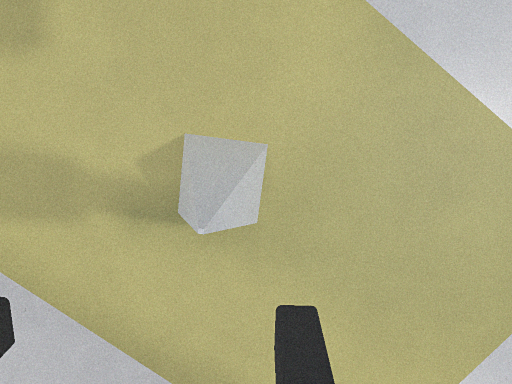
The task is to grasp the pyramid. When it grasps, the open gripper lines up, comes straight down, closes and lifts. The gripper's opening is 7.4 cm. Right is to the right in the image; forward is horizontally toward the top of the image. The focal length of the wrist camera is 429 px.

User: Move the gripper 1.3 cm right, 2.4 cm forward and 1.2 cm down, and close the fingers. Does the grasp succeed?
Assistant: No.
